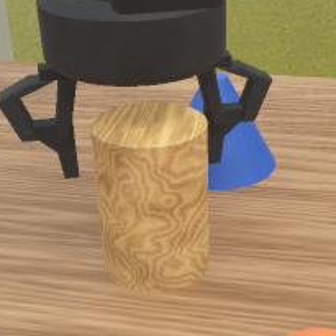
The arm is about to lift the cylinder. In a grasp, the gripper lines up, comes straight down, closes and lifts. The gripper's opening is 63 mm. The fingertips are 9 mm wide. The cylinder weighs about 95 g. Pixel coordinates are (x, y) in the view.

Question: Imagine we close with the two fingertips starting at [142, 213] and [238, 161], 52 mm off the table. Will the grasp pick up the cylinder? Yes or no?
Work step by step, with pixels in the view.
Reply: Way in: clear.
The fingers overlap it by 23 mm from their tips.
They meet a corner or a slope.
That's too steep for friction to hold.
Answer: No
